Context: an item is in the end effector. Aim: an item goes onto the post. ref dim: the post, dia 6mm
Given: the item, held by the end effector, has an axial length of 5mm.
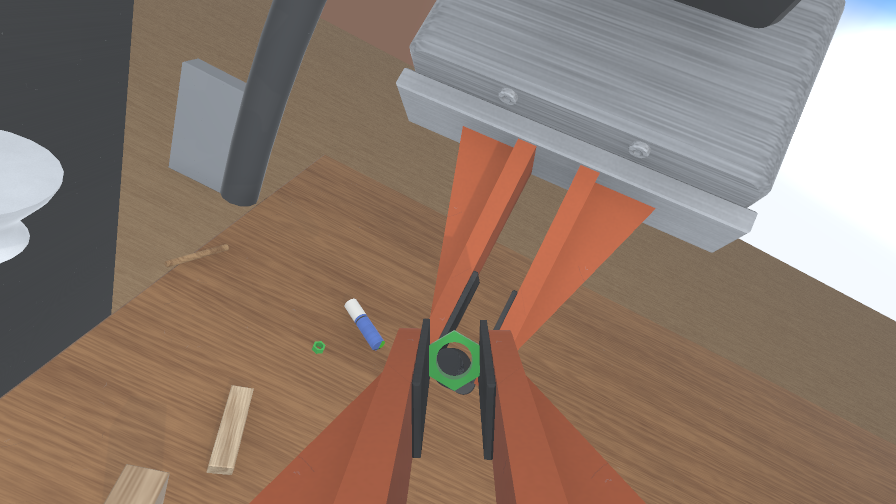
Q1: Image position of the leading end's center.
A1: [454, 358]
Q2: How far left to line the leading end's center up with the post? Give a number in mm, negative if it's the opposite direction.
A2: 1.5
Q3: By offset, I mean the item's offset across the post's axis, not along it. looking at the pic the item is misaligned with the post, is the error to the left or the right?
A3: to the right
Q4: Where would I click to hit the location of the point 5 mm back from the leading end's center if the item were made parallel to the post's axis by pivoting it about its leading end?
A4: [453, 355]
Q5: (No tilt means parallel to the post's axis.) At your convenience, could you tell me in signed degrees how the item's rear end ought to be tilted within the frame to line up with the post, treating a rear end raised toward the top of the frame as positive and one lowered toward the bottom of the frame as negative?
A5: +10.5°
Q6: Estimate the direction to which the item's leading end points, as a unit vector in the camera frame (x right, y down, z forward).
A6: [0.01, 0.12, 0.99]
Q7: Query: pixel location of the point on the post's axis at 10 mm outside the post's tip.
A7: [443, 358]
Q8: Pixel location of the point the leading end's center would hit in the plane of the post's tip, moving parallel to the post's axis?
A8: [454, 359]
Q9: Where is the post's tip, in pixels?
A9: [447, 362]
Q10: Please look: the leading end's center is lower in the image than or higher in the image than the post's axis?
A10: Higher
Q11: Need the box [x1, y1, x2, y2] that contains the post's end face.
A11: [433, 348, 461, 376]
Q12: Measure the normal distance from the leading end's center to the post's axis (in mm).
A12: 1.7 mm
